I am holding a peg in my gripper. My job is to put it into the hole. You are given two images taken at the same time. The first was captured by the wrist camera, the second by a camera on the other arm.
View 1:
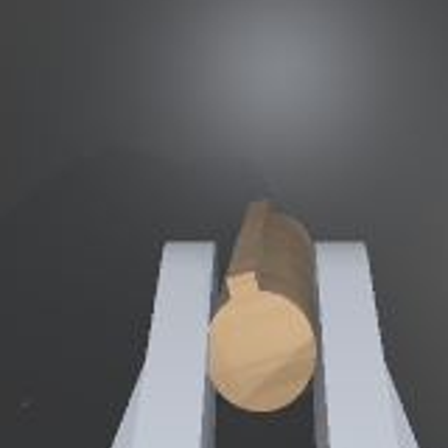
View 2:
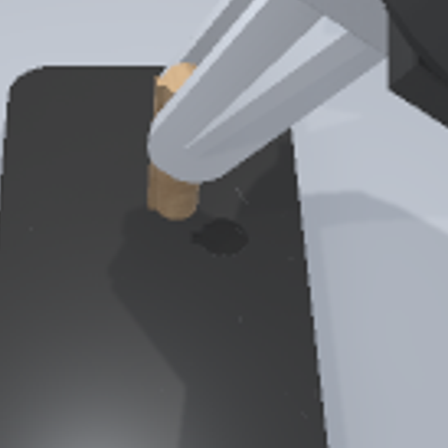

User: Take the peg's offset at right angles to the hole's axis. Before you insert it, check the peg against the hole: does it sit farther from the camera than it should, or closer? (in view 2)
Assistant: Farther
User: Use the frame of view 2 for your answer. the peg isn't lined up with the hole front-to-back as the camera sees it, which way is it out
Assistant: back, away from the camera
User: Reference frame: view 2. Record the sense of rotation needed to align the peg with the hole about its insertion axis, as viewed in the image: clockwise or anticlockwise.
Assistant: clockwise
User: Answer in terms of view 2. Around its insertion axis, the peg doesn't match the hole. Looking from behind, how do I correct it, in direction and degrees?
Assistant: Clockwise by 9°
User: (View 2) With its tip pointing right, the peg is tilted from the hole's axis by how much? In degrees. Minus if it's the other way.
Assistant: -2
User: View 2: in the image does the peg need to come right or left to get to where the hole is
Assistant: right
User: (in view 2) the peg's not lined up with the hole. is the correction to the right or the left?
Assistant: to the right
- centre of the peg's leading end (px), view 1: (273, 253)
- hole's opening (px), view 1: (215, 353)
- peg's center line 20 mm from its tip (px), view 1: (267, 299)
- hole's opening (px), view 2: (223, 236)
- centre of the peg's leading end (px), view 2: (175, 203)
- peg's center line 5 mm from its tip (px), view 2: (177, 187)
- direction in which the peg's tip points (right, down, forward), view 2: [-0.02, 0.68, 0.73]
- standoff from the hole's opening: 1.5 mm
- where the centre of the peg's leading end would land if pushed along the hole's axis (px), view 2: (175, 207)
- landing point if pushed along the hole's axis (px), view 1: (273, 251)
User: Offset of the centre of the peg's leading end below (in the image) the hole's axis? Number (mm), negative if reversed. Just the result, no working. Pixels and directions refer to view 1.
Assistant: -10.7
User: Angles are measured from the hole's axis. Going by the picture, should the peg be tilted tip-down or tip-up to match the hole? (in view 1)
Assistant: tip-down
